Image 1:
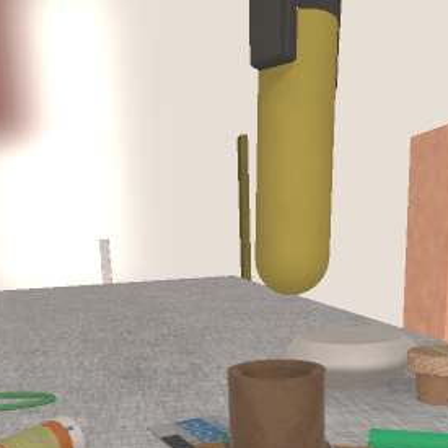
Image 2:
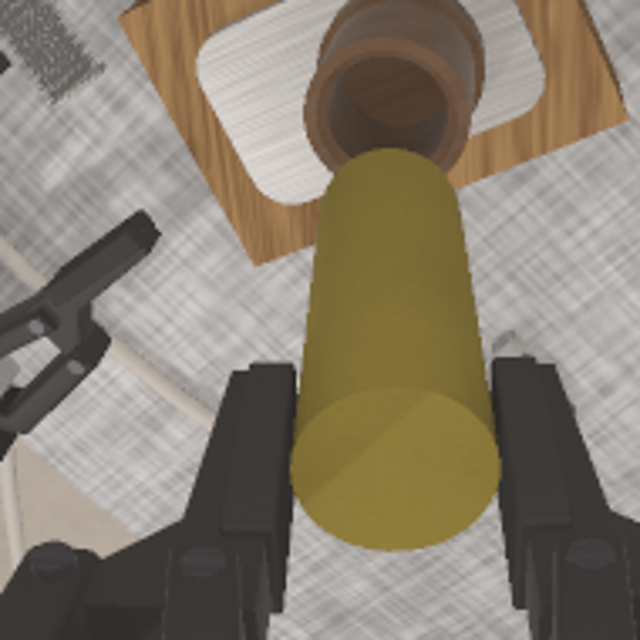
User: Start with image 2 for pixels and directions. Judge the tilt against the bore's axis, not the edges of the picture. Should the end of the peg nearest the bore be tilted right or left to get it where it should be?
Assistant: right

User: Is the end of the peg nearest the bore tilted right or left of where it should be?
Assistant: left

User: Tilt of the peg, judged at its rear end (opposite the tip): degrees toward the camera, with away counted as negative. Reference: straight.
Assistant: 3°

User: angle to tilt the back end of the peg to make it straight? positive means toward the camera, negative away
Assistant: -3°

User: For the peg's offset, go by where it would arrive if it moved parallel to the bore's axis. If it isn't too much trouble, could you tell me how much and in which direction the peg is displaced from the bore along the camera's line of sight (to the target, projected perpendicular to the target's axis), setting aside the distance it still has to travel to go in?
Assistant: 3.5 mm away from the camera

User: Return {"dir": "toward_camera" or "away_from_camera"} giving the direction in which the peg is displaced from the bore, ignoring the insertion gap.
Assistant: {"dir": "away_from_camera"}

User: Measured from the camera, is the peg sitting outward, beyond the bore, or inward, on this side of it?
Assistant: Outward

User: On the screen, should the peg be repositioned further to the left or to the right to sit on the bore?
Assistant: It should be repositioned further to the left.
